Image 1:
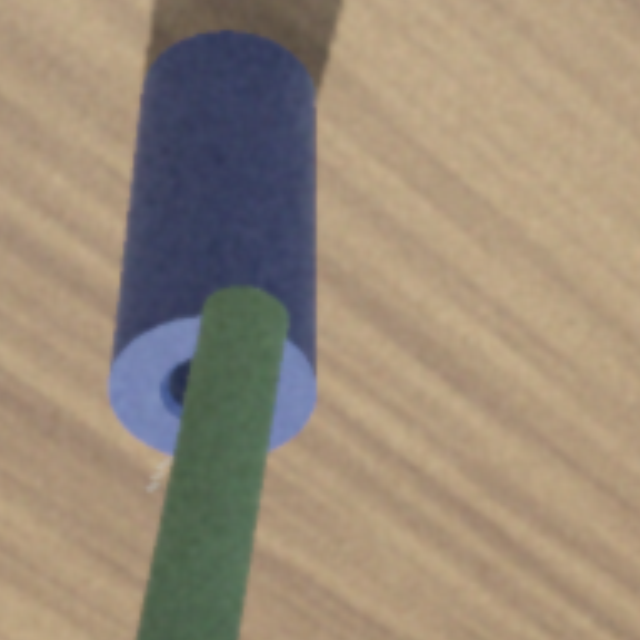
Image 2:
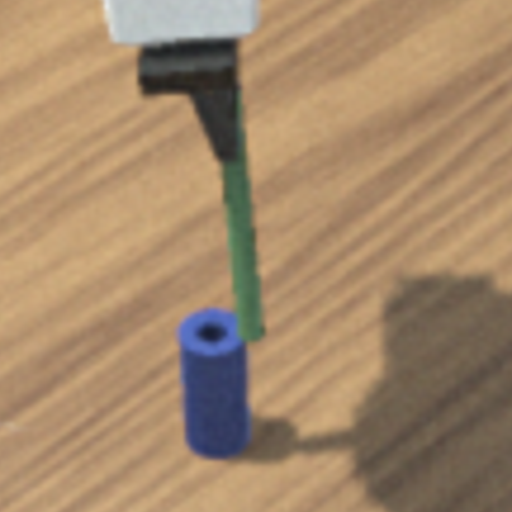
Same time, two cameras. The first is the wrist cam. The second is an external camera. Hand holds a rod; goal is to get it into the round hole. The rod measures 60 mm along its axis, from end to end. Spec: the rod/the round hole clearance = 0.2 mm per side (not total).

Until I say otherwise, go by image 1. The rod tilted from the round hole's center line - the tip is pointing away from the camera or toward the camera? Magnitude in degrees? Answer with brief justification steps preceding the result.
If it were straight, the rod would be seen about 46° from end-on
It's seen about 49° from end-on
Its back end leans 49 - 46 = 3° away from the camera, so its tip points toward the camera
Answer: 3° toward

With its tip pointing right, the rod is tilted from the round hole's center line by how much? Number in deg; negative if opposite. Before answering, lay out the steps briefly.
Tip at [246, 311]
20 mm back along its center line: [199, 572]
If it were straight, that would be at [237, 564]
The difference has a component of 37.6 px left
At about 16.98 px/mm, that's 37.6 / 16.98 = 2.2 mm
Its back end leans asin(2.2 / 20) = 6° that way, so its tip points right
Answer: 6

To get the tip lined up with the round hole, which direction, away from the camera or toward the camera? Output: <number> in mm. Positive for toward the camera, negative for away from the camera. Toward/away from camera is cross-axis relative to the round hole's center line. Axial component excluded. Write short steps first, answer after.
Image 1: tip at [246, 311], round hole at [212, 391]
Image 2: tip at [251, 335], round hole at [212, 331]
Let g be the gap along the axis, d the offset away from image 1's camera, and s the offset to the right in image 1
s ≈ 2.1 mm
In image 1 it looks -5.3 mm out along the axis: 0.75 g + 0.67 d - 0.01 s = -5.3
In image 2 it looks 8.2 mm across the axis (right is positive): -1.0 d - 0.06 s = 8.2
Solving: g = 0.4 mm, d = -8.3 mm
Answer: -8.3

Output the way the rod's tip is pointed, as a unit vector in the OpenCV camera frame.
[0.11, -0.57, 0.81]

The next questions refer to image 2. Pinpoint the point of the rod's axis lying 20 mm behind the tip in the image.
[243, 258]

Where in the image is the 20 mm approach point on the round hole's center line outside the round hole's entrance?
[208, 260]

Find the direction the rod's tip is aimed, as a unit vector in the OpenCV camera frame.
[0.03, 0.84, 0.54]

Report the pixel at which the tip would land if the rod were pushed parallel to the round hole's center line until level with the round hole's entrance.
[251, 337]

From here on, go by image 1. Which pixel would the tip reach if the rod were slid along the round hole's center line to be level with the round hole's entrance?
[246, 306]
